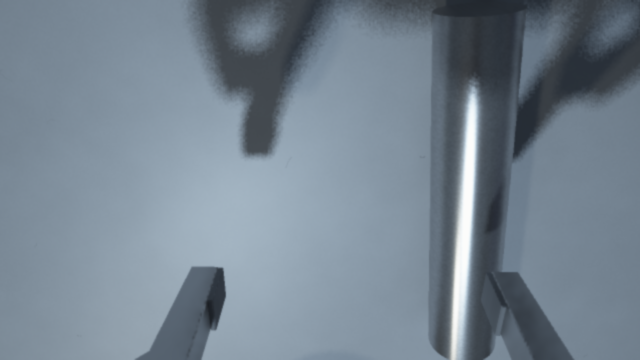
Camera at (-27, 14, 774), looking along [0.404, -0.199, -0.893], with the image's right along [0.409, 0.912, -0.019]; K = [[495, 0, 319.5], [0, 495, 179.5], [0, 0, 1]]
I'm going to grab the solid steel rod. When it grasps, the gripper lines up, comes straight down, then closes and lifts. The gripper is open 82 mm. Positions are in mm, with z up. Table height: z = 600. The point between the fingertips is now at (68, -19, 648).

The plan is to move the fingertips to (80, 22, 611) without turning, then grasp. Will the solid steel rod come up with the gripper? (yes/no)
yes

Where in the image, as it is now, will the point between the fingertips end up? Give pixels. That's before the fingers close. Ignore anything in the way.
(463, 211)

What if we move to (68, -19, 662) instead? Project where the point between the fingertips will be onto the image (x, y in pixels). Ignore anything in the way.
(355, 315)

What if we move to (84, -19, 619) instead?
(366, 265)

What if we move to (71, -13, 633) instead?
(370, 257)
